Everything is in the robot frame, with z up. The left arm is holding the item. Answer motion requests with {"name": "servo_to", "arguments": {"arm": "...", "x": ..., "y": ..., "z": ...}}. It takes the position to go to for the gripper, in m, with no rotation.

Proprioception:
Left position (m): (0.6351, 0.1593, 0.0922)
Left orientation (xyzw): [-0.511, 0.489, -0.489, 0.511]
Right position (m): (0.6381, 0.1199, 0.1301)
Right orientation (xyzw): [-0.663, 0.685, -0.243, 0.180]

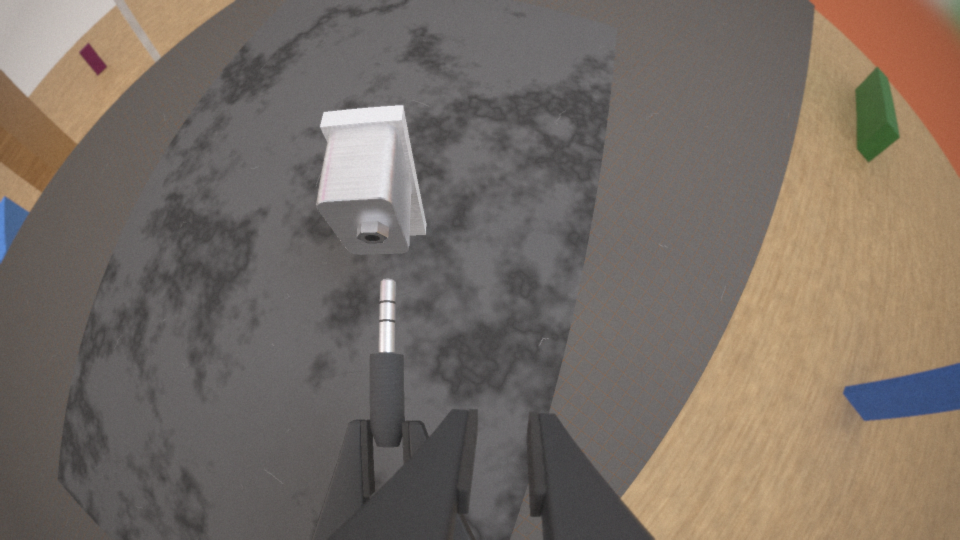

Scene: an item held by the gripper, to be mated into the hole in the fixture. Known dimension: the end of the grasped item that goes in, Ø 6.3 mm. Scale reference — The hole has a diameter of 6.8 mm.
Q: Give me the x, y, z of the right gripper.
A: (0.6381, 0.1199, 0.1301)
